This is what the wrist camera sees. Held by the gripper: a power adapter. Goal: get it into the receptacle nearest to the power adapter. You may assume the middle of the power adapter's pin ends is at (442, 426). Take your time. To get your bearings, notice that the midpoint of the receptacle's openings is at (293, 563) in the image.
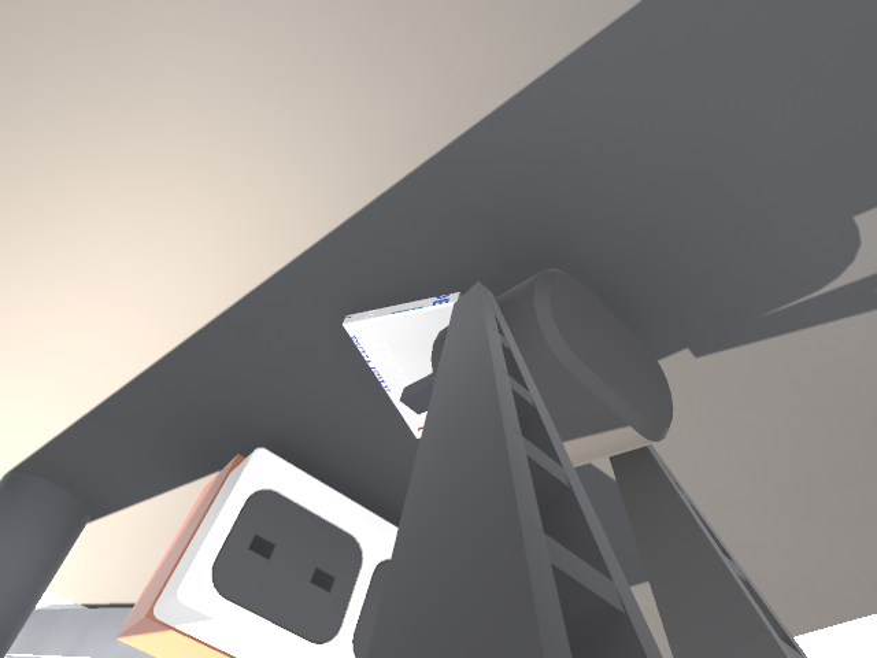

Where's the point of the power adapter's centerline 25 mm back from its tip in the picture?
(517, 393)
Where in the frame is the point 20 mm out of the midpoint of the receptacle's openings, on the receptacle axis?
(324, 545)
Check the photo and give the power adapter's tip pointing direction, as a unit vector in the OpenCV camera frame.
[-0.67, 0.39, 0.63]
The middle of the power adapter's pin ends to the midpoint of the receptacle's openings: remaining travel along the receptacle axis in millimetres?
72.7 mm
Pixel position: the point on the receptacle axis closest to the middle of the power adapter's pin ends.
(430, 482)
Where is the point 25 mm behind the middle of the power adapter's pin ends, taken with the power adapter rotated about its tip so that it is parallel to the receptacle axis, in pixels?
(508, 381)
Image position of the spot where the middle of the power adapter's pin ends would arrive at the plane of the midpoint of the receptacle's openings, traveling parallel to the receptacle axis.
(310, 515)
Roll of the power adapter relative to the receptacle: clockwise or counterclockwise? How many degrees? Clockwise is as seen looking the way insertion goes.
2° counterclockwise
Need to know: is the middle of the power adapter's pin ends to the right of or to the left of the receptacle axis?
right
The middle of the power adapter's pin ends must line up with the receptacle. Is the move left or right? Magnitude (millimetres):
3.3 mm left
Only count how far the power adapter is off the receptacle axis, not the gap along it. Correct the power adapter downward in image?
Yes
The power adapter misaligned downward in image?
No
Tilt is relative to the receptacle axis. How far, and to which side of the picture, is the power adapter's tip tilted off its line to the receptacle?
6° to the left
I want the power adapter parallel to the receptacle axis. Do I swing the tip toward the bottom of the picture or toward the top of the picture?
down
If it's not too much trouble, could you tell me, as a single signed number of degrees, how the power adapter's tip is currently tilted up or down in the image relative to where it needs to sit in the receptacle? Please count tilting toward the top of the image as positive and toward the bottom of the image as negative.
+5°
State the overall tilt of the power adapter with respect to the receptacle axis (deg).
8
